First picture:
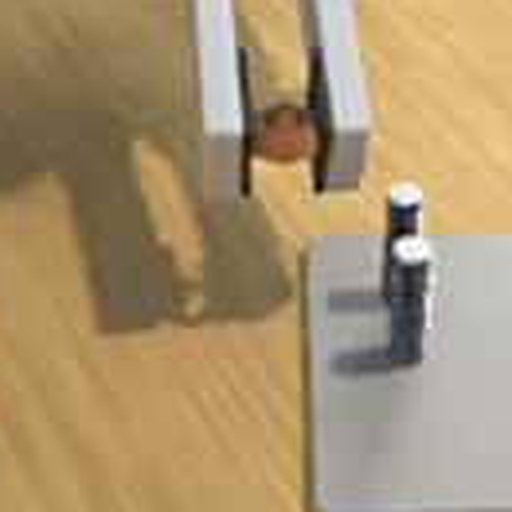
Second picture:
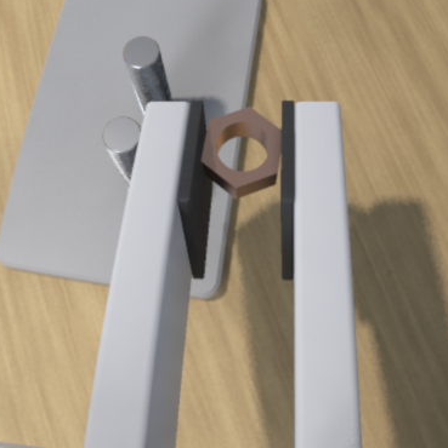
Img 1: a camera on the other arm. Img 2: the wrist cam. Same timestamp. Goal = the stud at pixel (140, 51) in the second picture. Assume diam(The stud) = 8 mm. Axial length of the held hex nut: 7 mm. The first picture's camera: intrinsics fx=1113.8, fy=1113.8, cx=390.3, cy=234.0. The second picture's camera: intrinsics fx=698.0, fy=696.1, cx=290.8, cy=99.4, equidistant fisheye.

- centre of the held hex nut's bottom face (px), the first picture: [285, 147]
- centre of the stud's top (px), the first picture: [413, 248]
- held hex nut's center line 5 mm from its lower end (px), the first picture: [283, 126]
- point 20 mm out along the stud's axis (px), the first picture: [420, 163]
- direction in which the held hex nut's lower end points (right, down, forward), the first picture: [0.00, 0.81, 0.58]
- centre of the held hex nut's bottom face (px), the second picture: [242, 159]
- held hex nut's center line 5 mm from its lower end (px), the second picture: [242, 150]
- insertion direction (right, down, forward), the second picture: [-0.04, 0.46, 0.89]
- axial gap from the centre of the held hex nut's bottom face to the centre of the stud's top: 0.8 cm
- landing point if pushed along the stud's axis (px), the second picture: [243, 175]
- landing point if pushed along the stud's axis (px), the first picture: [285, 178]
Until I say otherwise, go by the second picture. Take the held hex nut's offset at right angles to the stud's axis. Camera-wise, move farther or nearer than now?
Farther
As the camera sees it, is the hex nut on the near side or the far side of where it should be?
the near side
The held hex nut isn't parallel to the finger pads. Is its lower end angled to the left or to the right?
left
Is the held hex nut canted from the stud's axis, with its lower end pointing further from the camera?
yes
